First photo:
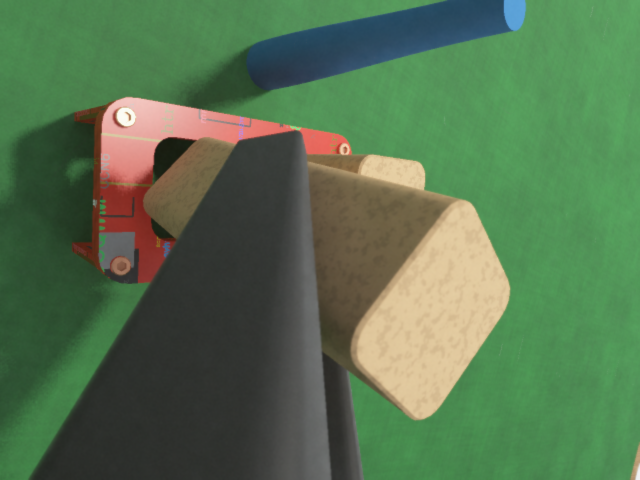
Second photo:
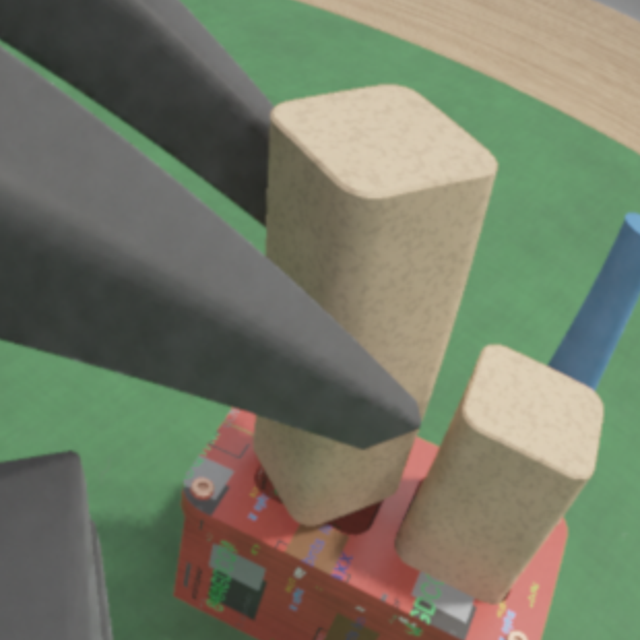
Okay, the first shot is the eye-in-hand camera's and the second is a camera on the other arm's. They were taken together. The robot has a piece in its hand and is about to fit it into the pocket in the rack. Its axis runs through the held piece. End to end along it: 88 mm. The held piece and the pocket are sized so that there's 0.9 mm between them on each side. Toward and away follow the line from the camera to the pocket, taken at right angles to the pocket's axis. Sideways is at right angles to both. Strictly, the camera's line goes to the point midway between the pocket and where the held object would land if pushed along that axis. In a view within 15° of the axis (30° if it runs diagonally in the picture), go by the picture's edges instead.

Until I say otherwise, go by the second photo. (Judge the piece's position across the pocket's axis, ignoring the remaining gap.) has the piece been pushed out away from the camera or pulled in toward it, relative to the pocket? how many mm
pulled in toward the camera, 2 mm

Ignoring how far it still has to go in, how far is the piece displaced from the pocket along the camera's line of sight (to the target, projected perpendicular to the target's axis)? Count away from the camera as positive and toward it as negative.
-2 mm

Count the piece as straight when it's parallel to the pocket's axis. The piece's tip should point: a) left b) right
a
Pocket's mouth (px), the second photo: (328, 471)
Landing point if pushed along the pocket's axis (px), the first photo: (198, 197)
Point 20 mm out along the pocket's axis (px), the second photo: (347, 413)
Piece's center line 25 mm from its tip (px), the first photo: (245, 219)

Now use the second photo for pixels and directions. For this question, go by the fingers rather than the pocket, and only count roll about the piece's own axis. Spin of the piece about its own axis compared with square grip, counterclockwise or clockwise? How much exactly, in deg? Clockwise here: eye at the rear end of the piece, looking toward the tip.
19° counterclockwise
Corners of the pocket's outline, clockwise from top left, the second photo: (295, 408), (403, 457), (363, 543), (245, 487)
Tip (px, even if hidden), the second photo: (325, 463)
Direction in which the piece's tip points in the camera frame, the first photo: [-0.60, -0.27, 0.76]
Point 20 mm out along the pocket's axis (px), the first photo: (235, 196)
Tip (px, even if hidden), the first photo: (205, 199)

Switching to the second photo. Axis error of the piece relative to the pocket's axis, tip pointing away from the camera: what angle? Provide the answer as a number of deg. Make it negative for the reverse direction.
7
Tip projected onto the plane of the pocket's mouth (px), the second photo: (321, 475)
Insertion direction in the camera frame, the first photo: [-0.65, -0.15, 0.75]
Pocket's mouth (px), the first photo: (202, 191)
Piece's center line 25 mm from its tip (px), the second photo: (339, 394)

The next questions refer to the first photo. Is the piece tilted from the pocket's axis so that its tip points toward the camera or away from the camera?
Away

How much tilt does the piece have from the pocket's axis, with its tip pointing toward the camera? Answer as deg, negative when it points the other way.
-2

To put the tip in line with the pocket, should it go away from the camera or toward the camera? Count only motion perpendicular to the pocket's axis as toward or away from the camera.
Away

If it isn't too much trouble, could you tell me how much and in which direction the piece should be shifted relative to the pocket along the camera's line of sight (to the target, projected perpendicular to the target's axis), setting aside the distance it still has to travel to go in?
1 mm away from the camera

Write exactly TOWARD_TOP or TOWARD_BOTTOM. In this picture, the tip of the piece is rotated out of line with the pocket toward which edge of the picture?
TOWARD_TOP

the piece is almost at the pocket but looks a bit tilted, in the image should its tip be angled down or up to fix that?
its tip should be angled down.

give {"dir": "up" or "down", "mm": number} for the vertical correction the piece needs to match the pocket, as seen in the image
{"dir": "up", "mm": 2}

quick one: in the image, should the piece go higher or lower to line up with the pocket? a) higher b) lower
a
